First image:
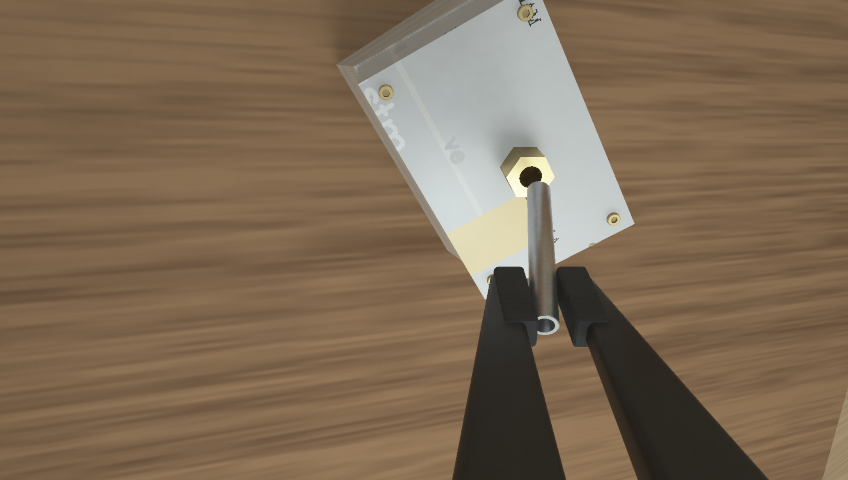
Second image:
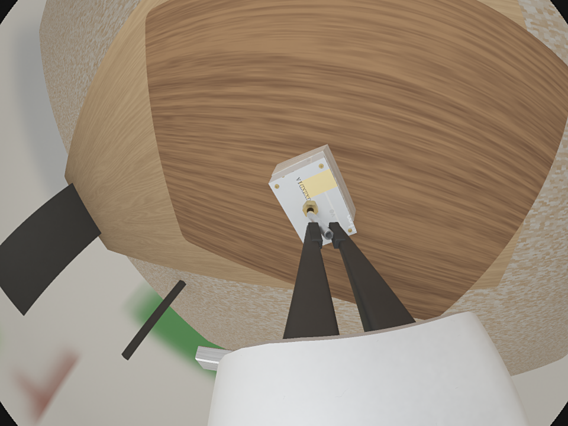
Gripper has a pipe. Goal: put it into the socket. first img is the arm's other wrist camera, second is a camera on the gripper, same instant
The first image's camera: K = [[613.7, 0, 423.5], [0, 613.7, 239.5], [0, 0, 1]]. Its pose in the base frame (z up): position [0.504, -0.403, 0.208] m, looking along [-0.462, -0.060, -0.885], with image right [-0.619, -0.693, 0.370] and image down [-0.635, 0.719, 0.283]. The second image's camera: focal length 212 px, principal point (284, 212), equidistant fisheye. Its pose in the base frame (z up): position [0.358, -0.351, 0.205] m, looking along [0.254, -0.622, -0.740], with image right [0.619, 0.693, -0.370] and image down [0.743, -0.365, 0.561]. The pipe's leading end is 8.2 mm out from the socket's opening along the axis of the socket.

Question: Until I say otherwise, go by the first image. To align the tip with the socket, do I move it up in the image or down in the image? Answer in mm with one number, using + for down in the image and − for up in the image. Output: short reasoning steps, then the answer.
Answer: Tip at (538, 190), socket at (530, 177)
Gap along the axis ≈ 8.2 mm
Pushed straight in, it lands at (530, 179)
Its miss has a component of 2.7 px down in the image
Scale that way ≈ 3.33 px/mm
Offset = 2.7 / 3.33 = 0.8 mm
Final answer: -0.8

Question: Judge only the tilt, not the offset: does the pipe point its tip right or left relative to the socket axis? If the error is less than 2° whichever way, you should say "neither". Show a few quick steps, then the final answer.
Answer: Tip at (538, 190)
30 mm back along its center line: (541, 265)
If it were straight, that would be at (574, 240)
The difference has a component of 27.6 px left
At about 4.22 px/mm, that's 27.6 / 4.22 = 6.5 mm
Its back end leans asin(6.5 / 30) = 13° that way, so its tip points right
Final answer: Right

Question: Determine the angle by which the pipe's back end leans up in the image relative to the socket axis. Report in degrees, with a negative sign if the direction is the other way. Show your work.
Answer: Tip at (538, 190)
30 mm back along its center line: (541, 265)
If it were straight, that would be at (574, 240)
The difference has a component of 26.9 px down in the image
At about 3.85 px/mm, that's 26.9 / 3.85 = 7.0 mm
Its back end leans asin(7.0 / 30) = 13° that way, so its tip points up in the image
Final answer: -13

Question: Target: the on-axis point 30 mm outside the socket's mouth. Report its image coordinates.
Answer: (563, 221)

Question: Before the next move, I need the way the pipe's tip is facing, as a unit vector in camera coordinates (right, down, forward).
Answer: [0.12, -0.64, 0.76]

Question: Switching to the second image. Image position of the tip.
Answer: (310, 214)

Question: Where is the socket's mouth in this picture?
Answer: (310, 211)

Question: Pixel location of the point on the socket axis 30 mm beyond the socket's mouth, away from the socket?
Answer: (310, 229)

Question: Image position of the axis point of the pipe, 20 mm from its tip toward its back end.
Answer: (316, 221)

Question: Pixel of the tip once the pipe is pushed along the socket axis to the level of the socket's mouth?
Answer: (310, 210)
